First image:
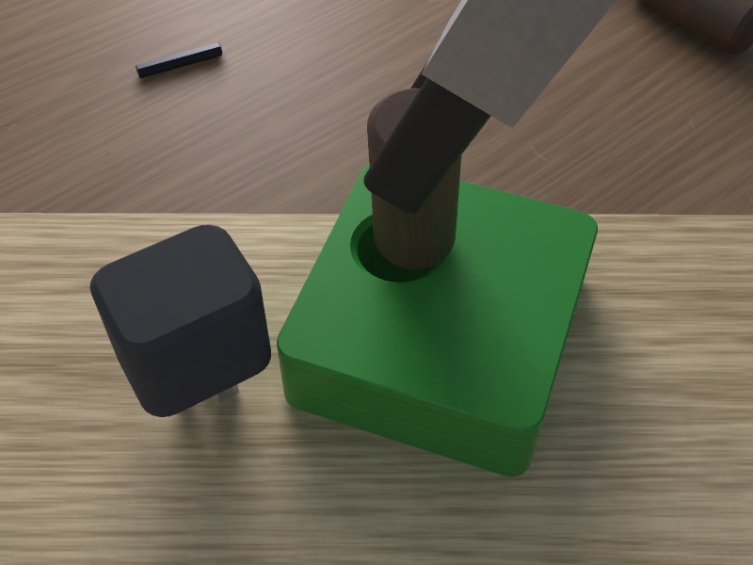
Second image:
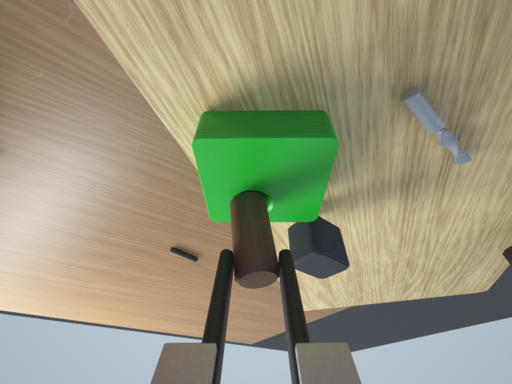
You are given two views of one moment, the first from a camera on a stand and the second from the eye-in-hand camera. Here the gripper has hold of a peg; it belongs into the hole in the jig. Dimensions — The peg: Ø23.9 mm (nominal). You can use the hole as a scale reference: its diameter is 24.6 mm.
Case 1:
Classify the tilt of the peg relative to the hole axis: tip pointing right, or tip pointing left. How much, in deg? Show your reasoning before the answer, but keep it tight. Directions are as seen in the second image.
Tip at (247,202)
50 mm back along its center line: (257,273)
If it were straight, that would be at (244,275)
The difference has a component of 12.5 px right
At about 1.91 px/mm, that's 12.5 / 1.91 = 6.5 mm
Its tail end leans asin(6.5 / 50) = 7° that way, so its tip points left
Final answer: left, 7°
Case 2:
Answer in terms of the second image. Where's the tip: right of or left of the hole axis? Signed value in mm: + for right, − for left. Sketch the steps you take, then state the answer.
Tip at (247,202), hole at (252,204)
Gap along the axis ≈ 1.5 mm
Pushed straight in, it lands at (247,200)
Its miss has a component of 4.8 px left
Scale that way ≈ 1.48 px/mm
Offset = 4.8 / 1.48 = 3.2 mm
Final answer: -3.2
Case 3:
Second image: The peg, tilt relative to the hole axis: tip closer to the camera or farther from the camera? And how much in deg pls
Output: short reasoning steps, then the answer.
Tip at (247,202)
50 mm back along its center line: (257,273)
If it were straight, that would be at (244,275)
The difference has a component of 0.9 px closer to the camera
At about 0.82 px/mm, that's 0.9 / 0.82 = 1.1 mm
Its tail end leans asin(1.1 / 50) = 1° that way, so its tip points farther from the camera
Final answer: farther, 1°
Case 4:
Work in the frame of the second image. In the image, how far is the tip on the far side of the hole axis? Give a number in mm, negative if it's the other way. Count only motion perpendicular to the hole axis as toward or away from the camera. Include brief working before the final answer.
The second image: tip at (247,202), hole at (252,204)
The first image: tip at (414,237), hole at (398,244)
Let g be the gap along the axis, d the offset away from the second image's camera, and s the offset to the right in the second image
s ≈ -3.3 mm
In the second image it looks -1.3 mm out along the axis: 0.77 g + 0.64 d + 0.01 s = -1.3
In the first image it looks 4.6 mm across the axis (right is positive): -0.94 d - 0.35 s = 4.6
Solving: g = 1.4 mm, d = -3.7 mm
Final answer: -3.7
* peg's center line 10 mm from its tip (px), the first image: (414,218)
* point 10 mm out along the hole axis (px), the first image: (399,222)
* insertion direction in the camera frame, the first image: [0.00, 0.60, 0.80]
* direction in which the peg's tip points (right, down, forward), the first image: [0.03, 0.50, 0.87]
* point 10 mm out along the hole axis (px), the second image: (252,216)
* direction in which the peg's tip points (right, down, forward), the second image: [-0.12, -0.72, 0.69]
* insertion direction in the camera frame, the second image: [0.01, -0.73, 0.68]
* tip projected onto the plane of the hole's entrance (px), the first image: (414,240)
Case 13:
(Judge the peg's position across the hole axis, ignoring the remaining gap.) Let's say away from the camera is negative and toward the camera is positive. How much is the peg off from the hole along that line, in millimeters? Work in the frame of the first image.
-1.8 mm
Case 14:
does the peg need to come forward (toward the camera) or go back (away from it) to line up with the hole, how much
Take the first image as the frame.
forward, 1.8 mm
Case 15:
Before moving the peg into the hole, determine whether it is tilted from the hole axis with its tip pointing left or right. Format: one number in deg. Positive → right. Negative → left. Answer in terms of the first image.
1
